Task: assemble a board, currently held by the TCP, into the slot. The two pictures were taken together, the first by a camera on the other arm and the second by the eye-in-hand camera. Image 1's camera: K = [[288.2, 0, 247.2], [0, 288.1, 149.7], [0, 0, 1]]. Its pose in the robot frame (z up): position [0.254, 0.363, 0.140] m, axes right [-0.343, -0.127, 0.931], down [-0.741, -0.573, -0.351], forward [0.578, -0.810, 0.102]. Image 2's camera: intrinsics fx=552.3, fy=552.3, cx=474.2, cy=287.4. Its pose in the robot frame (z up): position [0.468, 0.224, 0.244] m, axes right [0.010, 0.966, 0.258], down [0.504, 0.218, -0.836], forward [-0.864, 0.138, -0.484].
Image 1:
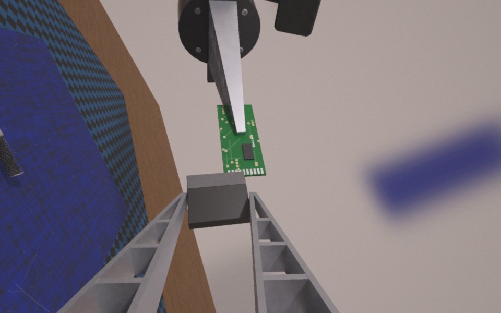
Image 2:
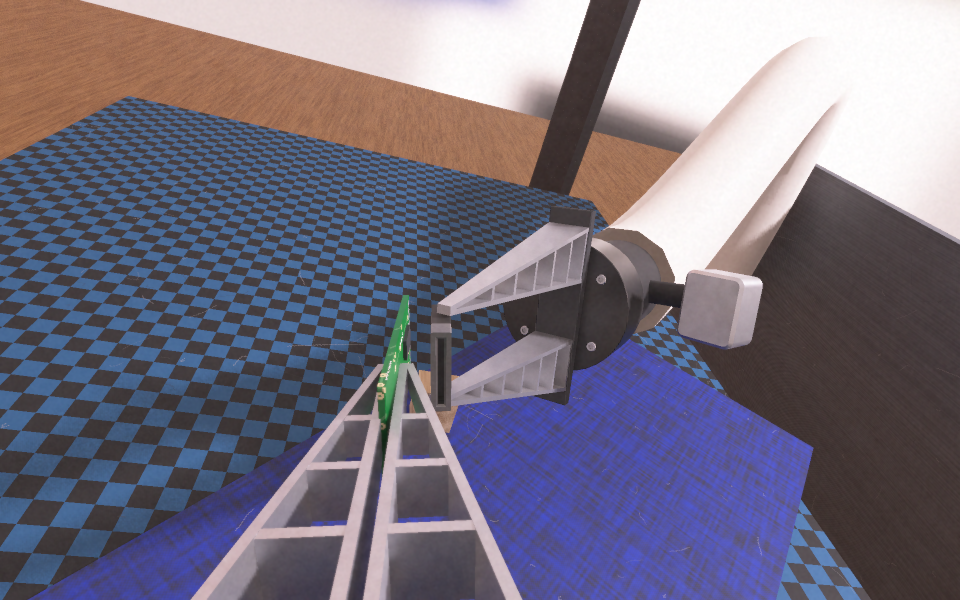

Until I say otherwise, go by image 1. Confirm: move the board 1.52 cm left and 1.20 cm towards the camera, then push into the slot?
Yes. It's already straight, so go ahead.
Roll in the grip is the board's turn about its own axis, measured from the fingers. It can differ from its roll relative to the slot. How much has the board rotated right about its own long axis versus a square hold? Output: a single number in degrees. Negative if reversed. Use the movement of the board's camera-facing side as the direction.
0
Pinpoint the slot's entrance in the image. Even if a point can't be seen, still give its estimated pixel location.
(215, 176)
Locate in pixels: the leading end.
(245, 176)
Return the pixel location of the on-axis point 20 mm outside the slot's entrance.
(212, 144)
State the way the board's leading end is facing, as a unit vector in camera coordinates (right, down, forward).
[0.14, 0.78, -0.61]
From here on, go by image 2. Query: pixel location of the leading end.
(407, 331)
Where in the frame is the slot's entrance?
(441, 373)
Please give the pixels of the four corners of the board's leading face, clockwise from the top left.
(403, 294), (408, 294), (411, 366), (405, 366)
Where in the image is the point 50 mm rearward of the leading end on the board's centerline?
(386, 423)
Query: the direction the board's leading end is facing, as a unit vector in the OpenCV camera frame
[-0.03, -0.31, 0.95]
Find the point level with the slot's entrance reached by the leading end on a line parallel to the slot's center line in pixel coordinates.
(408, 324)
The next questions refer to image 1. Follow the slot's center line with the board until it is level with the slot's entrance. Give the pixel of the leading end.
(247, 184)
